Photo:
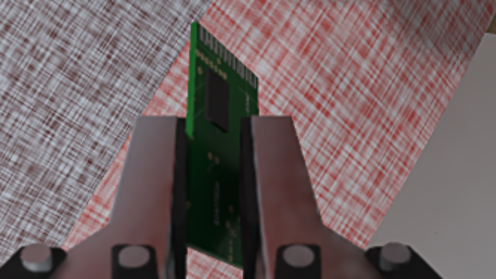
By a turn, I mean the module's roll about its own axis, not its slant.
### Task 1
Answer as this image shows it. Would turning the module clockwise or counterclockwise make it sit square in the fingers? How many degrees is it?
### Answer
32° clockwise
